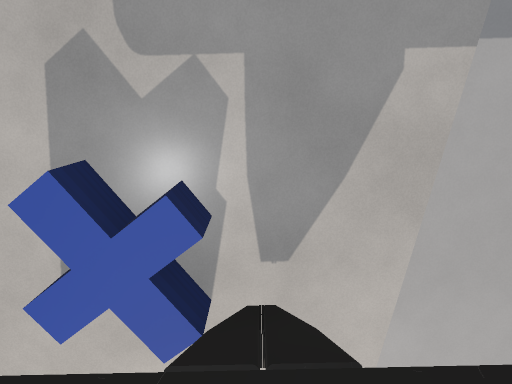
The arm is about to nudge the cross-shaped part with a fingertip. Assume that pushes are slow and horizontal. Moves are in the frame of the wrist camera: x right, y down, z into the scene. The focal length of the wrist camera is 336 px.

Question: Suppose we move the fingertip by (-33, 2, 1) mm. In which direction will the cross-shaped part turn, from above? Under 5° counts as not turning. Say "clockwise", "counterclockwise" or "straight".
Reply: clockwise
